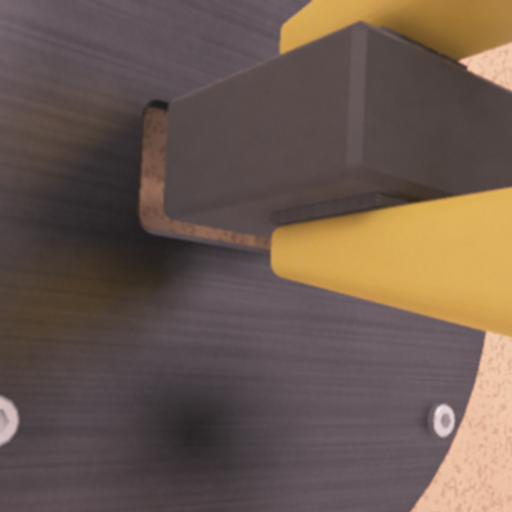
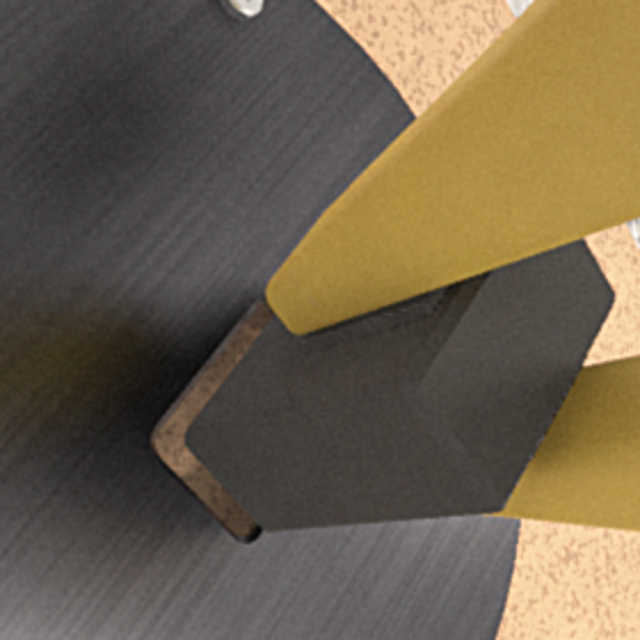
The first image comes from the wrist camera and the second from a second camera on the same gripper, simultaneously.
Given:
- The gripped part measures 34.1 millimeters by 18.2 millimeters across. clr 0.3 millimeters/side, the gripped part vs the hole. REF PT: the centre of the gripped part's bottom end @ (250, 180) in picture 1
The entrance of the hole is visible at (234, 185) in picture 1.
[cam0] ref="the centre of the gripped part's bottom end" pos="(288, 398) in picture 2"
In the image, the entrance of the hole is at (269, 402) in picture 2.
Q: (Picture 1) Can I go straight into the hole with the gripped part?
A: Yes. It's lined up and straight, so push it straight in.

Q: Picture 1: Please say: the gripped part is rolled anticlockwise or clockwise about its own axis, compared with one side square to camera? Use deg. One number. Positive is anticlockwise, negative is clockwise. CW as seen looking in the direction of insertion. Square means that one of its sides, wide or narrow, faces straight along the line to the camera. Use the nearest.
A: -22
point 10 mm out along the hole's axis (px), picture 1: (274, 175)
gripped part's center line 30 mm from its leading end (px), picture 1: (392, 144)
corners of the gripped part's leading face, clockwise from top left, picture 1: (170, 108), (322, 153), (318, 242), (165, 212)
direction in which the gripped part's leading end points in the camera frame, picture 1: [-0.64, 0.01, 0.77]
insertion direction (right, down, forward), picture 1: [-0.64, 0.01, 0.77]
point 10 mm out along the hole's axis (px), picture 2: (316, 390)
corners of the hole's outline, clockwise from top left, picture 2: (290, 268), (367, 368), (247, 543), (151, 443)
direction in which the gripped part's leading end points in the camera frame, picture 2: [-0.64, 0.02, 0.77]
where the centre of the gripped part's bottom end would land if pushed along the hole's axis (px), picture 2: (270, 403)
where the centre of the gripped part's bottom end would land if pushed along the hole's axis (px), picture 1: (234, 184)

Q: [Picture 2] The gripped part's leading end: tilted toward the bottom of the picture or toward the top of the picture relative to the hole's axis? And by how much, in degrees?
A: 0°
